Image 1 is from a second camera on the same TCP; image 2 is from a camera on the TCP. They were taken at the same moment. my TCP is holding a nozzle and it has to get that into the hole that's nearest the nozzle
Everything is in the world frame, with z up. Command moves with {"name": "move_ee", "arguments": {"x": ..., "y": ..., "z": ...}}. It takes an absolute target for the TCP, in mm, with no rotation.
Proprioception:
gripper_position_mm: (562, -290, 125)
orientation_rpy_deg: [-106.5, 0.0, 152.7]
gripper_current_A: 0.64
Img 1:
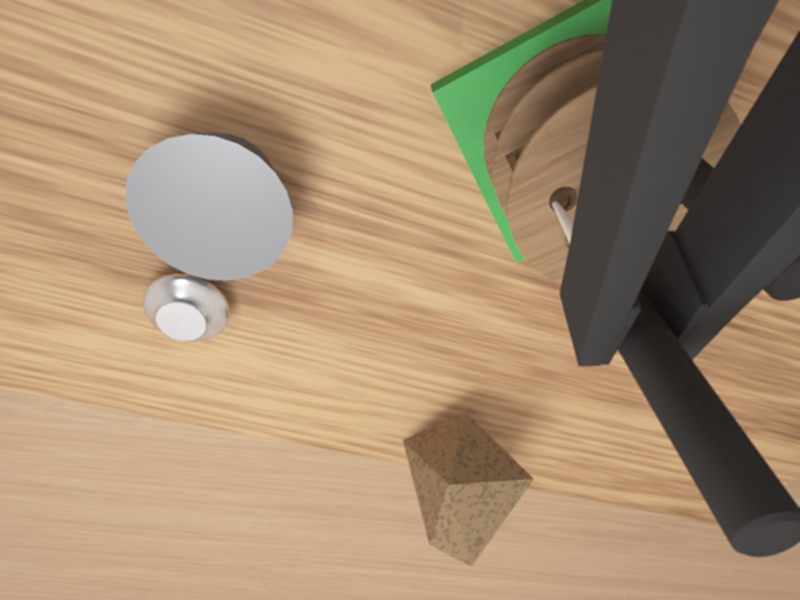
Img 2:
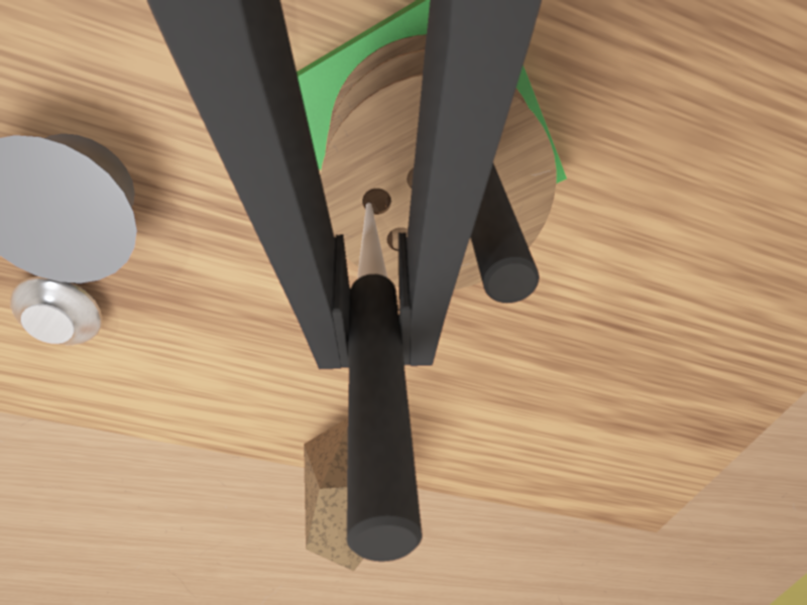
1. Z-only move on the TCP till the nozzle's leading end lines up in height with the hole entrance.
{"name": "move_ee", "arguments": {"x": 562, "y": -290, "z": 125}}
